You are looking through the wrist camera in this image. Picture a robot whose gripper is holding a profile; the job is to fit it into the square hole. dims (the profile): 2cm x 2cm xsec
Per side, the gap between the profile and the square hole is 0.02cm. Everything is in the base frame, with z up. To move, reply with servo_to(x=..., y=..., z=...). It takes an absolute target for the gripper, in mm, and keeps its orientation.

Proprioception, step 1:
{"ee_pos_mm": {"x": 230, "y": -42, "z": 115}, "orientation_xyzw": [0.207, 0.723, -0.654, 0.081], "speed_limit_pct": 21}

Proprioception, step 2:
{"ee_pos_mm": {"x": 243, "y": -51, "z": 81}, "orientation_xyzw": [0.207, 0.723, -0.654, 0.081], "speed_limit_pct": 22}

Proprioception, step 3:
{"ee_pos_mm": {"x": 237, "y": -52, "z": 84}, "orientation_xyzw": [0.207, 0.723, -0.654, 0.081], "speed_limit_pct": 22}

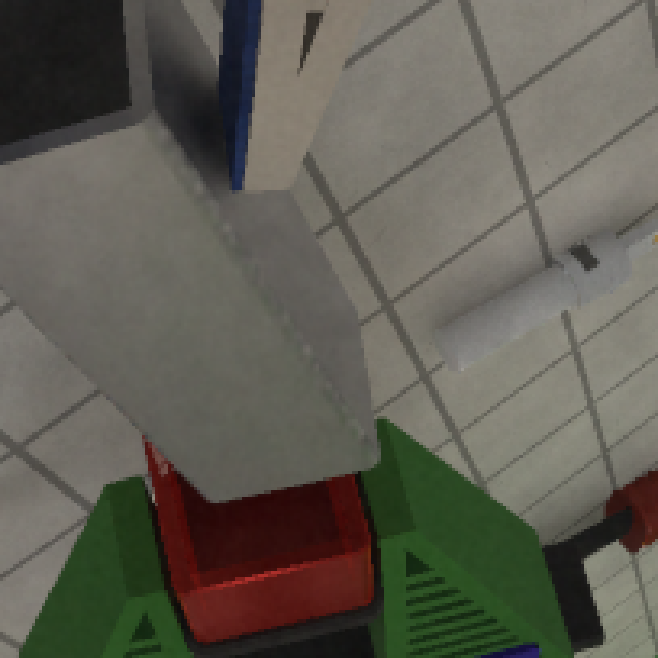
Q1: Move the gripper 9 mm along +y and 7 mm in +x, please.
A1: servo_to(x=244, y=-43, z=84)
